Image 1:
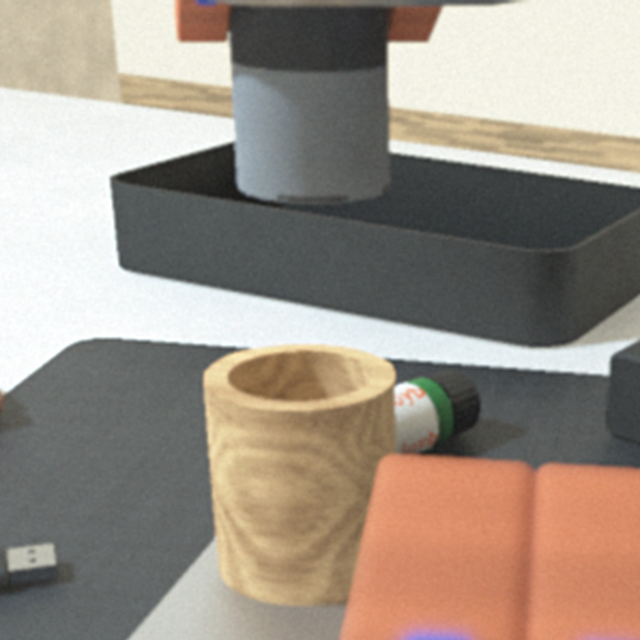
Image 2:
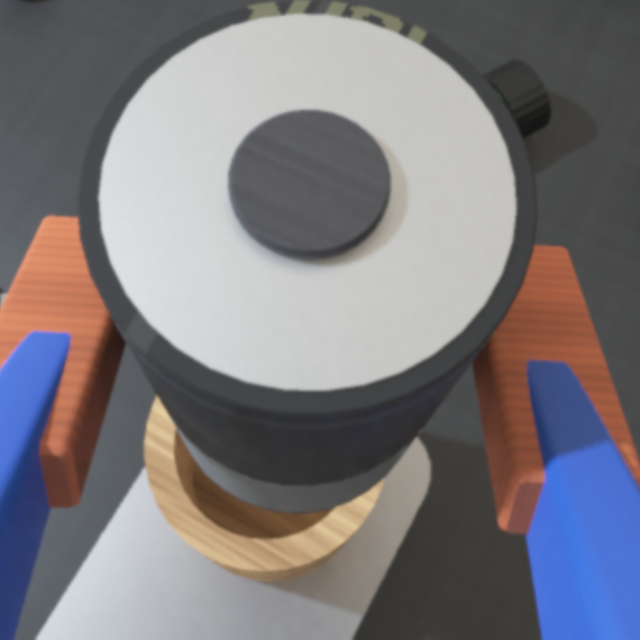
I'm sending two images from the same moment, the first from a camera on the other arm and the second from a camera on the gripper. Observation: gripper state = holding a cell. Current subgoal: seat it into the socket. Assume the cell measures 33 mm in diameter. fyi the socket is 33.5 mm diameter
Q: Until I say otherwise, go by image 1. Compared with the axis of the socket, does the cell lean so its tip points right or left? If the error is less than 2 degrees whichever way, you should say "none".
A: none
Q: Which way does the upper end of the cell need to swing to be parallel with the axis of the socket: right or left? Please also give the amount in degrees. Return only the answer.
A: 0 degrees
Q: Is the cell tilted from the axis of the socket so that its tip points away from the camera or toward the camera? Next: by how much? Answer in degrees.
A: 0 degrees
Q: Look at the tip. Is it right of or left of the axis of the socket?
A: Right
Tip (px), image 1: (314, 186)
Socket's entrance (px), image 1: (300, 374)
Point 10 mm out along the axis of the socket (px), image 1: (298, 333)
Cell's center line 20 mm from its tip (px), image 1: (311, 92)
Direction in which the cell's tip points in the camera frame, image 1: [-0.04, 0.89, 0.44]
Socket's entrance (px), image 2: (267, 442)
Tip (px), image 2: (297, 387)
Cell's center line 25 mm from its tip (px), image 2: (300, 333)
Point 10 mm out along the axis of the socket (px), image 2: (265, 432)
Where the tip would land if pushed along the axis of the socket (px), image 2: (294, 444)
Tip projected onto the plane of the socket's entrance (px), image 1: (321, 373)
